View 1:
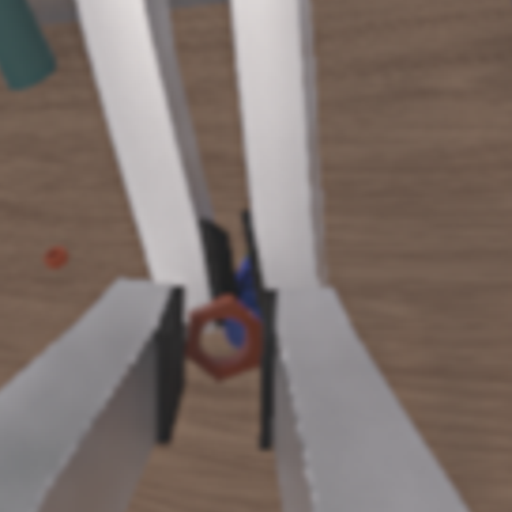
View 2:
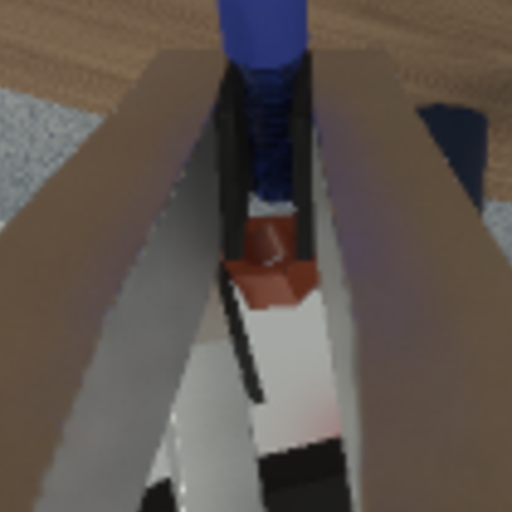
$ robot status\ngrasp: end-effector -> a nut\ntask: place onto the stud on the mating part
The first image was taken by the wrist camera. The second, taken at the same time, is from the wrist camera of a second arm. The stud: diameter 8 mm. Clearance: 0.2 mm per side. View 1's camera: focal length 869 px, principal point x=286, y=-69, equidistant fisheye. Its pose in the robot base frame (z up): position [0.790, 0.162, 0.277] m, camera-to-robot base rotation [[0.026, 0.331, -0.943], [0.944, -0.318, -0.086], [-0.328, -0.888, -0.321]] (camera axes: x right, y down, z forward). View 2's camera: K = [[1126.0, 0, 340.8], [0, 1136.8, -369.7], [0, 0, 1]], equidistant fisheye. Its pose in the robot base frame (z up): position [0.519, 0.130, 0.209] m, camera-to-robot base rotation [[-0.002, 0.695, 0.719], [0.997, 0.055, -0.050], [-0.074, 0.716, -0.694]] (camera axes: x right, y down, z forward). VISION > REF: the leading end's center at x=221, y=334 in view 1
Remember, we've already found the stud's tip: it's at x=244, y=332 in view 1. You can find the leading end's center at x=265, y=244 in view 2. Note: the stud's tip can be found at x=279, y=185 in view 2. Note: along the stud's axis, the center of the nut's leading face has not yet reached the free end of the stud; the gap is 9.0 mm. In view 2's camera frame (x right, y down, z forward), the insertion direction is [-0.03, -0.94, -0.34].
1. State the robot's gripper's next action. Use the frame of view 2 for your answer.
Swing the nut's tail end 13.5 degrees left and 8.7 degrees away from the camera, pivoting on its leading end. Move the nut 2.8 mm right and 3.0 mm away from the camera. Then slide it straight on.
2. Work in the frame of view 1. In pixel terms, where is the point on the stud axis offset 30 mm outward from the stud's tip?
x=225, y=396
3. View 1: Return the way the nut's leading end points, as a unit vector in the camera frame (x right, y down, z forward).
[-0.16, 0.28, 0.95]
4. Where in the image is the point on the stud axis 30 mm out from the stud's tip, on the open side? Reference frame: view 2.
x=292, y=310
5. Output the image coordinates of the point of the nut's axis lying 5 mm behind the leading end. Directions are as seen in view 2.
x=276, y=267
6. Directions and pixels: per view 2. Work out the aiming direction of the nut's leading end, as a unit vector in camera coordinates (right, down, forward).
[-0.28, -0.93, -0.22]
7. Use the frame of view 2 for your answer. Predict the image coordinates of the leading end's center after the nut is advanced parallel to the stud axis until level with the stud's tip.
x=260, y=203
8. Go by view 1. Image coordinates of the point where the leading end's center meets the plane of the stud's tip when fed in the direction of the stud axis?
x=227, y=318
